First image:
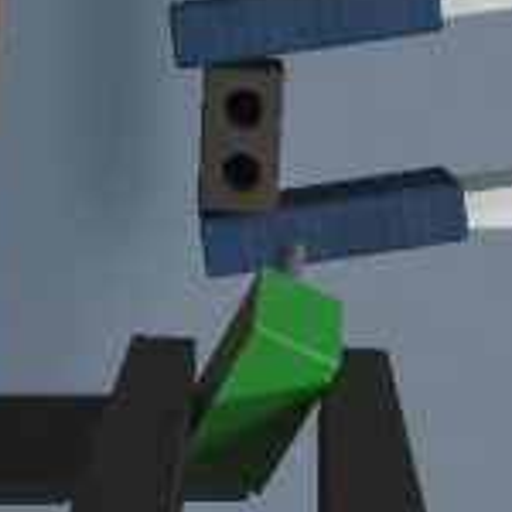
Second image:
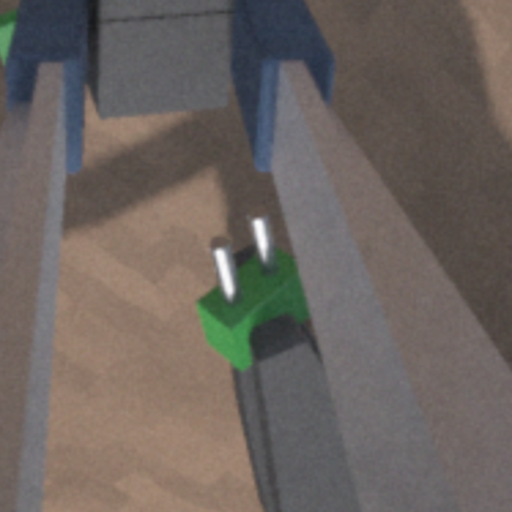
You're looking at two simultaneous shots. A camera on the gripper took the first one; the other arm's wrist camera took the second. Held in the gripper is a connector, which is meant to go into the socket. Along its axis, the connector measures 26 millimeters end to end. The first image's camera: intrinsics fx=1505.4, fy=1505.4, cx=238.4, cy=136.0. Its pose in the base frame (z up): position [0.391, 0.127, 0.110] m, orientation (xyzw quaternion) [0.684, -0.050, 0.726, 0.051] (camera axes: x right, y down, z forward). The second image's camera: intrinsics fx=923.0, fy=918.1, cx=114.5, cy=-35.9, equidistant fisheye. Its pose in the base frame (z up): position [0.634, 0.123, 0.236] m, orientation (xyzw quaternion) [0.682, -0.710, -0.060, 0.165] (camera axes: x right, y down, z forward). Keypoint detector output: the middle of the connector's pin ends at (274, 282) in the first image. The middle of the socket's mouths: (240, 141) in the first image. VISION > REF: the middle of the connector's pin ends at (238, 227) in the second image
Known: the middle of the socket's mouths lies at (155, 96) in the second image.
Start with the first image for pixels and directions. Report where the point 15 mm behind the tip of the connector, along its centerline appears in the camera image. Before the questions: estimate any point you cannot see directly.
(264, 352)

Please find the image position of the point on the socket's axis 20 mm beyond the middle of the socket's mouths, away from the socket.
(238, 164)

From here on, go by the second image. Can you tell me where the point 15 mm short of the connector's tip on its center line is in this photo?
(252, 288)

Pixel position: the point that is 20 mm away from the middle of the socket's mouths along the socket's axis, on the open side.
(150, 208)

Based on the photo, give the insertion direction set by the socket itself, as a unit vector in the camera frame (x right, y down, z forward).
[0.01, -0.92, -0.38]

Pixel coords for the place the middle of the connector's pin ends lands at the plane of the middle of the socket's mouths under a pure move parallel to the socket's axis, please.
(251, 104)

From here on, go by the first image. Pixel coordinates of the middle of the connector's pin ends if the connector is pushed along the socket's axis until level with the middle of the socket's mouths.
(272, 244)

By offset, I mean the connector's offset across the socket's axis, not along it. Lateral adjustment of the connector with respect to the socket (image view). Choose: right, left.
Left

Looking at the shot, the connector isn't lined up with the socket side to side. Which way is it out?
Right

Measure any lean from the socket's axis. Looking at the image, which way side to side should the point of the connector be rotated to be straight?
Left

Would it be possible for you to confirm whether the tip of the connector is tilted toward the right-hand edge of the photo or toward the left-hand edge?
It is tilted toward the right-hand edge.

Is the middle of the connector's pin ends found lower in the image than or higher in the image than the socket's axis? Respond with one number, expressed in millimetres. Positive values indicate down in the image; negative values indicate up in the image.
+12.9

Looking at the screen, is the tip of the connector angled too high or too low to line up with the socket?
Too high

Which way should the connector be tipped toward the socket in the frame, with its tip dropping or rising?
dropping

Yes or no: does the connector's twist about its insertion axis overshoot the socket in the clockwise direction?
Yes

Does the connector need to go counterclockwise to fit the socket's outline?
Yes

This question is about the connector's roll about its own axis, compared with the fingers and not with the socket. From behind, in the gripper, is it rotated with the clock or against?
with

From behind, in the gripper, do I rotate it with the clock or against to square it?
against
